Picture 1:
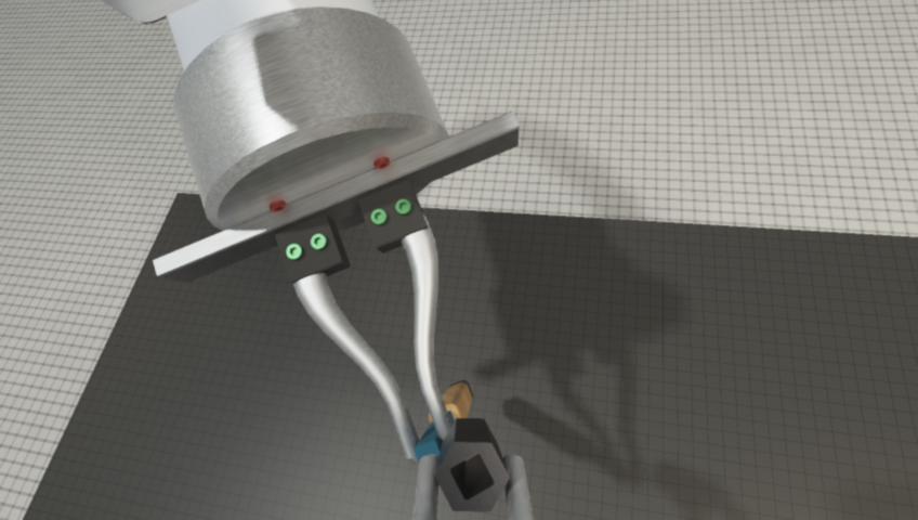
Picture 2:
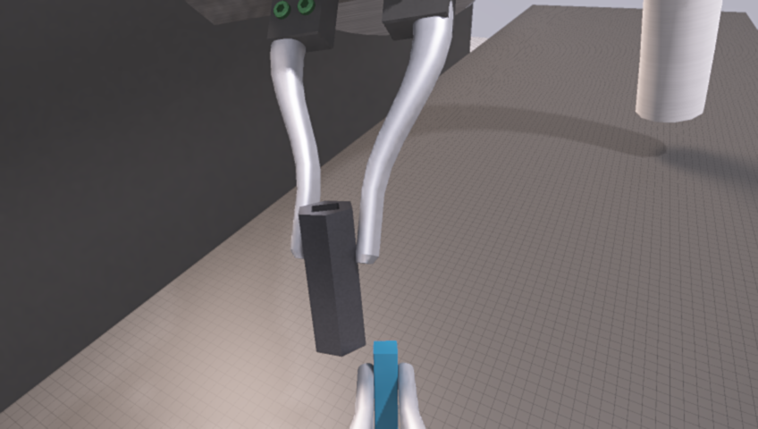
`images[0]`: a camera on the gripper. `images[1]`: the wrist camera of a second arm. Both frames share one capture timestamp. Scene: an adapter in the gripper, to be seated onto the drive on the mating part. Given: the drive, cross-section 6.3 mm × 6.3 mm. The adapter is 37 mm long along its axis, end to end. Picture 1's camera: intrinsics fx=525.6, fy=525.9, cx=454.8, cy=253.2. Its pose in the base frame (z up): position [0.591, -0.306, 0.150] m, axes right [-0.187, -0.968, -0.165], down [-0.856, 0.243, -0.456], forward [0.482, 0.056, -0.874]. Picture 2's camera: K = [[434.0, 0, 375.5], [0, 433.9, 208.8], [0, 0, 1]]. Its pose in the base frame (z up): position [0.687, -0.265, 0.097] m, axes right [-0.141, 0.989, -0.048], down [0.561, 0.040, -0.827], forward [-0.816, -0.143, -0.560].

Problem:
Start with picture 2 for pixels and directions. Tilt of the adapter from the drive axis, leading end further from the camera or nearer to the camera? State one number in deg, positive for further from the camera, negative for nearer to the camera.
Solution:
+1
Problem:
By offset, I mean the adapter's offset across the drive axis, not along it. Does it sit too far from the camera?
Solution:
Yes.
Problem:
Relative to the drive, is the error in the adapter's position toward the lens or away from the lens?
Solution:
Away from the lens
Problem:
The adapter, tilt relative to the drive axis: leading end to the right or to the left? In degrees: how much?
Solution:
4 degrees right
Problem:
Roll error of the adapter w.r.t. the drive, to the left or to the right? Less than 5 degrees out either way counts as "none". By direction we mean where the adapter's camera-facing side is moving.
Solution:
right
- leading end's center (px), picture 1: (469, 443)
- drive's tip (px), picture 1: (428, 455)
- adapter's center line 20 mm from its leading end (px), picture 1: (471, 458)
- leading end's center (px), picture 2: (340, 341)
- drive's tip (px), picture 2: (385, 347)
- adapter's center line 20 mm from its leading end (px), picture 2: (332, 271)
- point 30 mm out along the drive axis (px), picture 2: (384, 238)
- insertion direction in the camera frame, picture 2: [0.01, 0.97, 0.24]
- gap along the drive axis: 1.3 mm
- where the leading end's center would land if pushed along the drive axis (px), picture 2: (341, 345)
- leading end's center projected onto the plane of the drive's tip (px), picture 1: (470, 442)
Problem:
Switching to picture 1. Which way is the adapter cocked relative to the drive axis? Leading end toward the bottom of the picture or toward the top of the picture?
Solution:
down
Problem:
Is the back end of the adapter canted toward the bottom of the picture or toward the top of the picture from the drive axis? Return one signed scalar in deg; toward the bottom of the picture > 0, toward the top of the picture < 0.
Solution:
-2
